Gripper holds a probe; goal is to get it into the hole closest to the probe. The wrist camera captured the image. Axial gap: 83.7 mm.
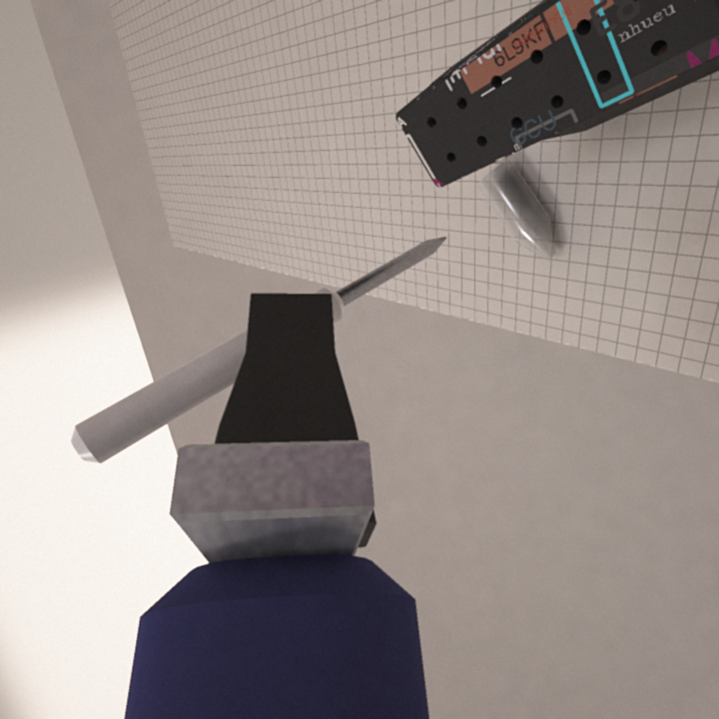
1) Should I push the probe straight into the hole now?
Not yet. Swing the probe's tail end 16.5° right, pivoting on its leading end. Move the probe 1 mm left. Then push it straight in.
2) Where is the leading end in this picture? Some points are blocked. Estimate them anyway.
(445, 237)
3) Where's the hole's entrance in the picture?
(557, 101)
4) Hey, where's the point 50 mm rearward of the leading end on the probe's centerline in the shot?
(288, 328)
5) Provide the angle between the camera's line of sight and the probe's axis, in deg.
51.5°
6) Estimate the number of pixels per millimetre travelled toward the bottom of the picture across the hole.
3.1
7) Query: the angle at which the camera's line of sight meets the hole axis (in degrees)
27.7°
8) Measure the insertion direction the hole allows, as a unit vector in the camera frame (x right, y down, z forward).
[0.56, -0.67, 0.48]
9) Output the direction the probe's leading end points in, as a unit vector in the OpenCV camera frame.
[0.77, -0.50, 0.39]
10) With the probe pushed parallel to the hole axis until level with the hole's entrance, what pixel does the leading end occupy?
(560, 103)
